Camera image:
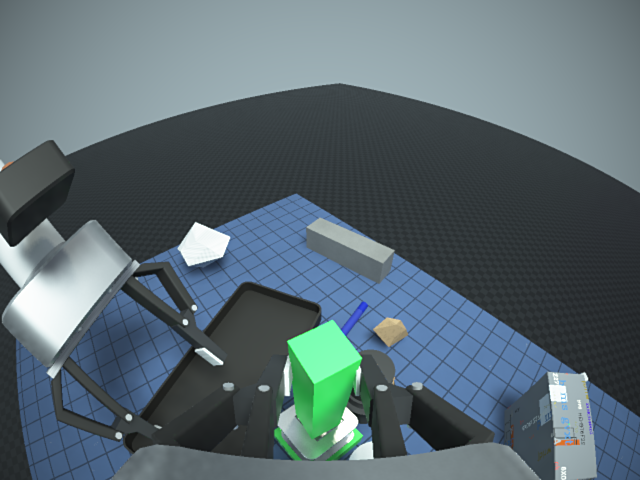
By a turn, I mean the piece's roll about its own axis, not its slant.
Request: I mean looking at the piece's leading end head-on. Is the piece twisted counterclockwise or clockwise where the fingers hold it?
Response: clockwise
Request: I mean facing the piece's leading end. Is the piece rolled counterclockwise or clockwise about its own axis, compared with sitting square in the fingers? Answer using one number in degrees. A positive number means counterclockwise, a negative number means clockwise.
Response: -31
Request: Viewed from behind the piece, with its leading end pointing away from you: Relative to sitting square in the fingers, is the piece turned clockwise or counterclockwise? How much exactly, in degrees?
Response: counterclockwise, 31°
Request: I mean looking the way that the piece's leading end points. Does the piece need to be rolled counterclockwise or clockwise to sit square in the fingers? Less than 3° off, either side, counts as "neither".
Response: clockwise
